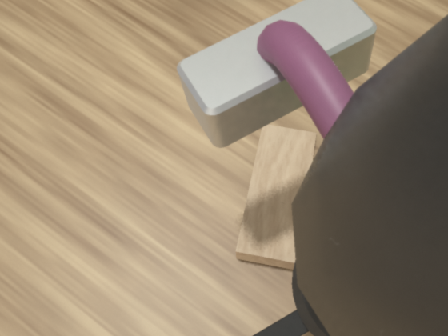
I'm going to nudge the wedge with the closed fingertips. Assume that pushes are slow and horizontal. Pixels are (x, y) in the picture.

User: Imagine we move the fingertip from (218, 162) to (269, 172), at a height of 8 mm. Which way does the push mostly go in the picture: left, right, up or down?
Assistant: right

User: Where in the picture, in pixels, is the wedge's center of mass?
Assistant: (275, 207)

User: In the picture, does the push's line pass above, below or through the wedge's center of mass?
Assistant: Above it

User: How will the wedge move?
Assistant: It slides, and turns clockwise by about 25° (seen from above).
